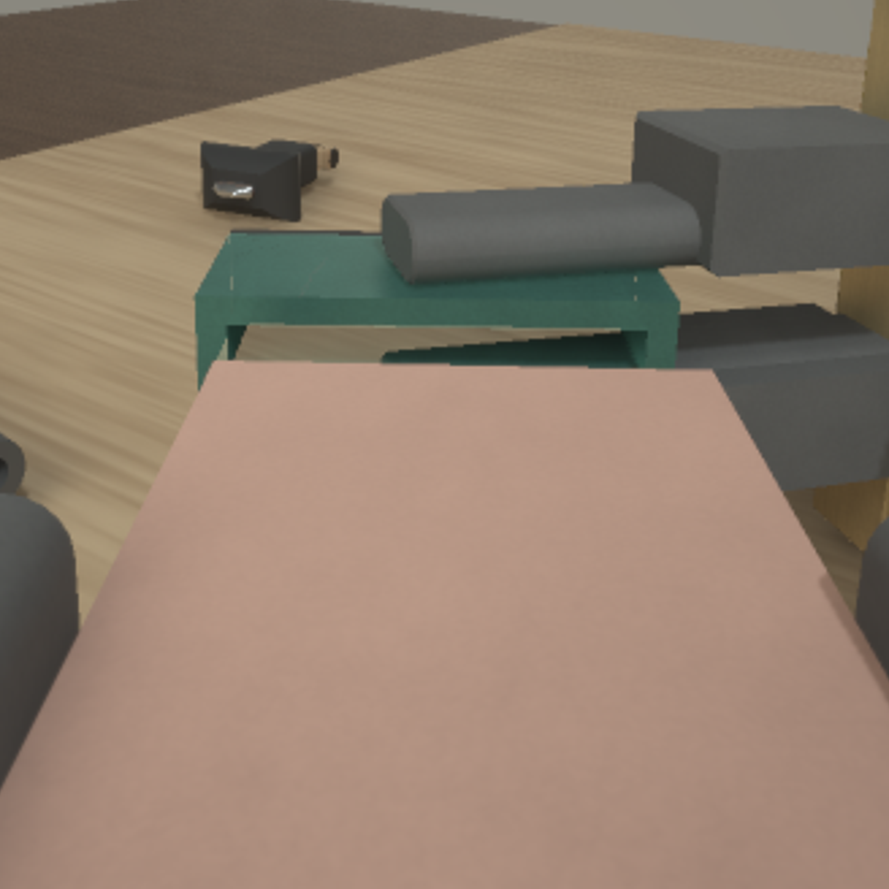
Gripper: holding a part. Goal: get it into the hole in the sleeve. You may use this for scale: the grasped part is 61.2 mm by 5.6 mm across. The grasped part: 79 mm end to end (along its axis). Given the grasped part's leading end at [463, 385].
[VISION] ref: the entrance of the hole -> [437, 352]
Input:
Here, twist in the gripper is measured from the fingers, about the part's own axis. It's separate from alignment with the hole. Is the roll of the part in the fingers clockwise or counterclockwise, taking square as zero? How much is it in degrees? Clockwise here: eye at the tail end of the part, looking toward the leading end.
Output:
0.0°

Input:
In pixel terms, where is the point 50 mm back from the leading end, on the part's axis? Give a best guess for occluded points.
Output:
[473, 641]

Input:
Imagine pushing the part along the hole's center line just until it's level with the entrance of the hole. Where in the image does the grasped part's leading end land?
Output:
[455, 301]

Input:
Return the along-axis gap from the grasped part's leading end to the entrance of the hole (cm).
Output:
3.07 cm

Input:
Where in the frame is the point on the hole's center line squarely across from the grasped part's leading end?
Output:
[442, 446]

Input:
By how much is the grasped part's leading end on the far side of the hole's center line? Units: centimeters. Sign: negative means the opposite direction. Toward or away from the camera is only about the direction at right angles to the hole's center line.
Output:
-0.80

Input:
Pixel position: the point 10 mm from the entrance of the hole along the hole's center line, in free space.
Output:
[439, 379]

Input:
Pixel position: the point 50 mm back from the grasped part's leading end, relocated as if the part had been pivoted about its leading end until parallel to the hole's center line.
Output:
[488, 640]

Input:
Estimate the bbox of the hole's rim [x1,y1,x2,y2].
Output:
[226, 325, 647, 378]

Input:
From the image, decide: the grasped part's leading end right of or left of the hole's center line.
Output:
Right

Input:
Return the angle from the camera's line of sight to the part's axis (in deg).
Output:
24.2°

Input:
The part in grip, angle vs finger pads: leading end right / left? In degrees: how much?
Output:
Right, 1.3°

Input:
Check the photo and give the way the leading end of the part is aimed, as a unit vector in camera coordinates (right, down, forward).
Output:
[-0.01, -0.27, 0.96]

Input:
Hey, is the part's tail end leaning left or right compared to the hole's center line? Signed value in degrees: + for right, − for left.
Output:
-1.3
